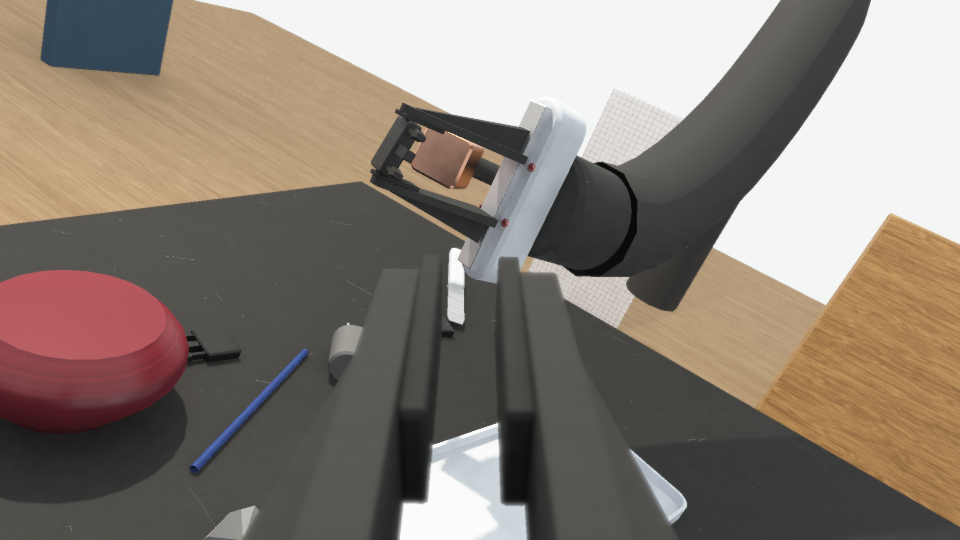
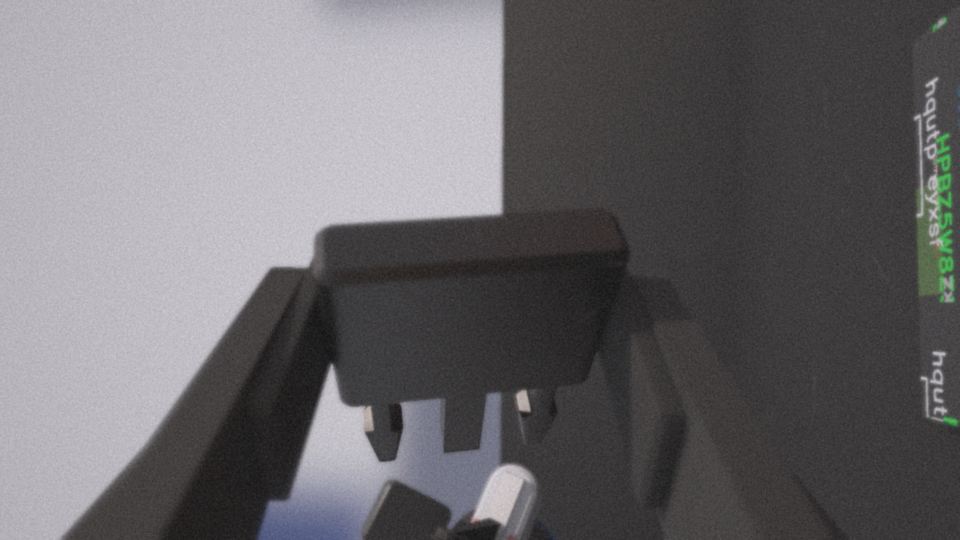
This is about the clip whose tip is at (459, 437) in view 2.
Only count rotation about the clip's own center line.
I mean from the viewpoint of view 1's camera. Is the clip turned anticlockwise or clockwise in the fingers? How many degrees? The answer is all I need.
Clockwise, 9 degrees
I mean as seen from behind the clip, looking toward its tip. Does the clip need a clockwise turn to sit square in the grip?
Yes
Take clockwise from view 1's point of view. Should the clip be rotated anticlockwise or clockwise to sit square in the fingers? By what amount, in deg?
Anticlockwise, 9 degrees
